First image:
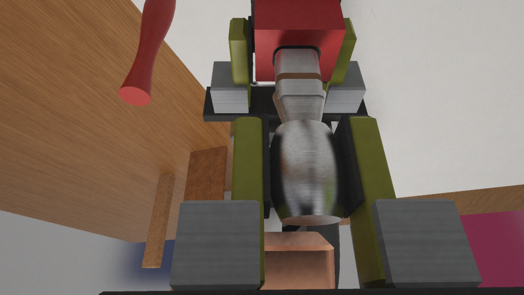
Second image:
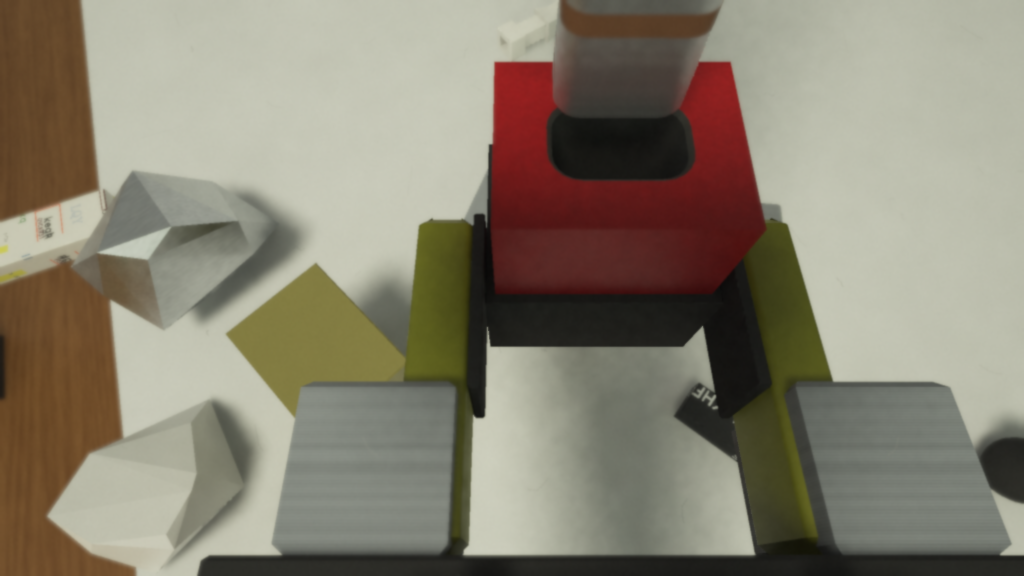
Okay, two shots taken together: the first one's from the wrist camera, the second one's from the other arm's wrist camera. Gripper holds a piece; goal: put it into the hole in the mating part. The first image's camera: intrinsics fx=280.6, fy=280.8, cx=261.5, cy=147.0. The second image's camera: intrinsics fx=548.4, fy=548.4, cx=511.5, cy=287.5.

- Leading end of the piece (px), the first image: [295, 58]
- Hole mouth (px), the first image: [296, 58]
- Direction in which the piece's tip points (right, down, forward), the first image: [-0.01, -0.87, 0.49]
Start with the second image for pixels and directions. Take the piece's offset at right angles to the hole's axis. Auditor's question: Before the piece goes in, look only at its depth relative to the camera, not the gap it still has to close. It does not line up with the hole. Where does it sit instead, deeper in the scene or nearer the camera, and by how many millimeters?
Deeper in the scene, 3.6 mm
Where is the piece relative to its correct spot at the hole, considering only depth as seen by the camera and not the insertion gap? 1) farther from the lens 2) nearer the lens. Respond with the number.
1
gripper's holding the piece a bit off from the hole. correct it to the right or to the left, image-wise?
to the right
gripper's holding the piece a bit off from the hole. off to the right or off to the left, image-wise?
to the left
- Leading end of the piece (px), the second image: [615, 88]
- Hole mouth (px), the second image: [620, 139]
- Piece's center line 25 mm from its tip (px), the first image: [300, 115]
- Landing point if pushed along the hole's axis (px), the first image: [294, 49]
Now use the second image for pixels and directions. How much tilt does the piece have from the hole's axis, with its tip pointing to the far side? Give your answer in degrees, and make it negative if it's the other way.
0
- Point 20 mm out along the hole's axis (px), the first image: [300, 99]
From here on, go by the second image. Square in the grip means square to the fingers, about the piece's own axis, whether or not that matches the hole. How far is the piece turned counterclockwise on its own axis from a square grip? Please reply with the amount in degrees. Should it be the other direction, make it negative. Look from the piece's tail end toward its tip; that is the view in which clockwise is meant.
0
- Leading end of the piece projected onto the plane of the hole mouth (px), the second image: [609, 113]
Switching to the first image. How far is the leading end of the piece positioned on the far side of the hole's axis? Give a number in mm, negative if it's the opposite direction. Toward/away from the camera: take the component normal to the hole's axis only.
-4.1
